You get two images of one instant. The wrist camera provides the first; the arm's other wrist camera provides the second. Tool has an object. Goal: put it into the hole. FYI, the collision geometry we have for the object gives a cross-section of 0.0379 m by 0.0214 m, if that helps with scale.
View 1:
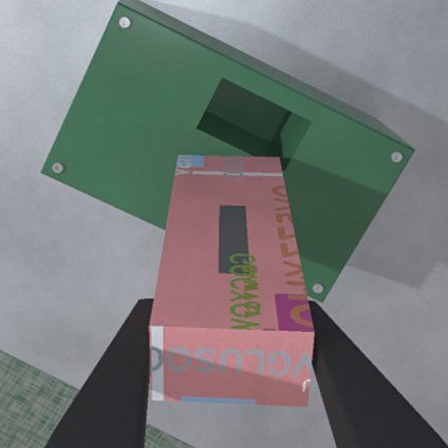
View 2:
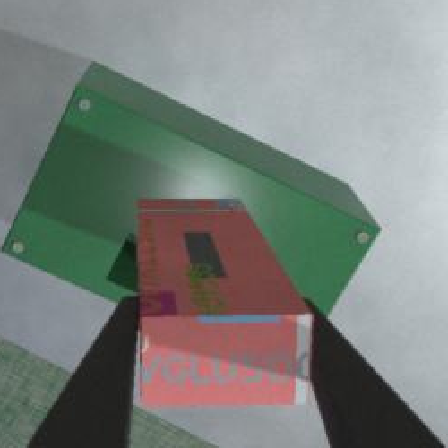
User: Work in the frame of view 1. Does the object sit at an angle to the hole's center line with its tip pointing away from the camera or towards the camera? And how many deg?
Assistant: 5 deg towards

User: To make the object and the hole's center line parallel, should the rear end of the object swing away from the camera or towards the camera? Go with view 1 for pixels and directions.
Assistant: towards

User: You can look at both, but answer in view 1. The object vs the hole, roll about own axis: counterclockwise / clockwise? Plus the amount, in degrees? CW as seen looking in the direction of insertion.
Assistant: 26 deg counterclockwise

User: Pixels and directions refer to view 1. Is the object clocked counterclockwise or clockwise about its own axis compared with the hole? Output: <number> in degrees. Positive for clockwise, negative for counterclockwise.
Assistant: -26

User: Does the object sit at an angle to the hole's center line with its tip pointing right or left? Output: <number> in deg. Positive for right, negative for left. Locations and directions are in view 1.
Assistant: +5

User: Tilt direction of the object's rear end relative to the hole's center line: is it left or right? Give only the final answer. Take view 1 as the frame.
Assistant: left

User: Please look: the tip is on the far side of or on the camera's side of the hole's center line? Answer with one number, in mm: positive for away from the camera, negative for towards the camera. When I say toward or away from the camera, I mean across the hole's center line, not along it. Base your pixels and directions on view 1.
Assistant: +17.7

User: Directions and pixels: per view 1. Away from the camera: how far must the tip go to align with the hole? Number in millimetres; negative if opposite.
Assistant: -17.7
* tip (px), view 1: (227, 182)
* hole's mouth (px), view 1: (253, 125)
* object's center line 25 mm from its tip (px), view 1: (228, 210)
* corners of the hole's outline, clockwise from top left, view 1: (222, 77), (312, 121), (284, 171), (196, 128)
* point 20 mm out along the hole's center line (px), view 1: (259, 137)
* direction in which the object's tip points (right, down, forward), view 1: [0.06, -0.38, 0.92]
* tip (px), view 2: (188, 227)
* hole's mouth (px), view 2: (162, 276)
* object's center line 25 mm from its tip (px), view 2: (194, 247)
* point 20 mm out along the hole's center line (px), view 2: (161, 300)
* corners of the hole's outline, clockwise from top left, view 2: (129, 232), (219, 273), (194, 319), (105, 279)
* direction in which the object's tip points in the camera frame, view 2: [-0.04, -0.18, 0.98]
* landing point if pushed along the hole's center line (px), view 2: (188, 223)
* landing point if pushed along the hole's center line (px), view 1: (227, 179)

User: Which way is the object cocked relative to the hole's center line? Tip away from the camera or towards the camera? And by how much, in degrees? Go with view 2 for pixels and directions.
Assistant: 6 deg away

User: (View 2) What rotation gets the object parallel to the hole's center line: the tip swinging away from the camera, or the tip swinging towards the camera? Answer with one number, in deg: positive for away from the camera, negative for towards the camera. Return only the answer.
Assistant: -6

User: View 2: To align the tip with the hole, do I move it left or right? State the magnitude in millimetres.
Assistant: 10.1 mm left

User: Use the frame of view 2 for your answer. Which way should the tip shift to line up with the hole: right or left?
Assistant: left
